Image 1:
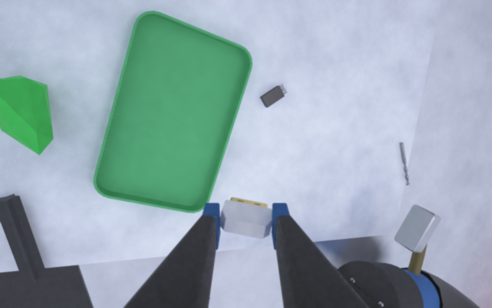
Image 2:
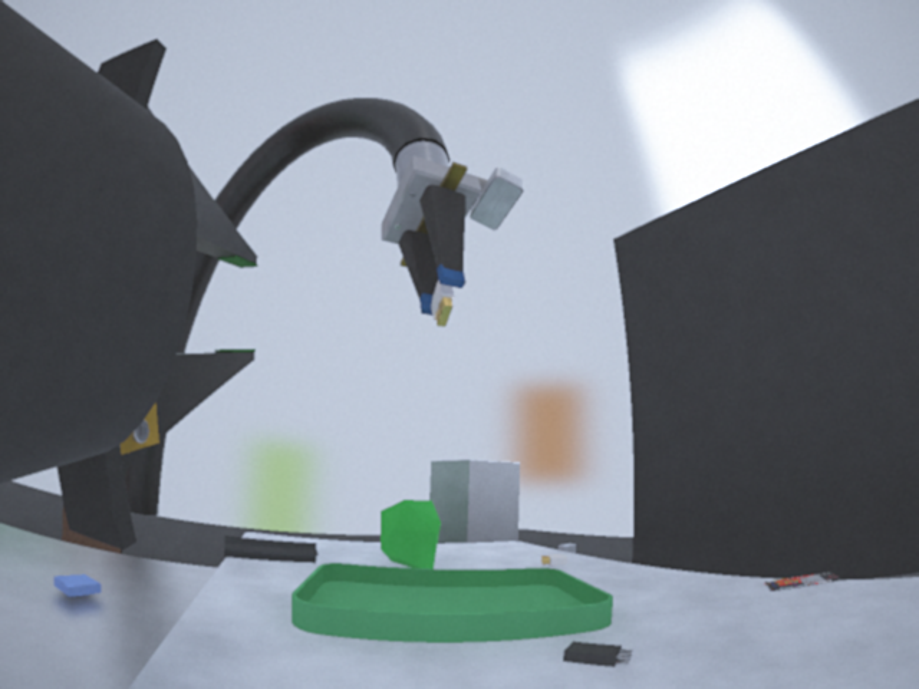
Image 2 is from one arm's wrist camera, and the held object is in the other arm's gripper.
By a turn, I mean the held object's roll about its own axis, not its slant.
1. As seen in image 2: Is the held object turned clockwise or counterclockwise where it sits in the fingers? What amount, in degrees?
10° counterclockwise

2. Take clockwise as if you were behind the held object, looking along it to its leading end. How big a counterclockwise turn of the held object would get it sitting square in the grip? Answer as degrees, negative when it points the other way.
10

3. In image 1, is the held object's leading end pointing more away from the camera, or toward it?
Away
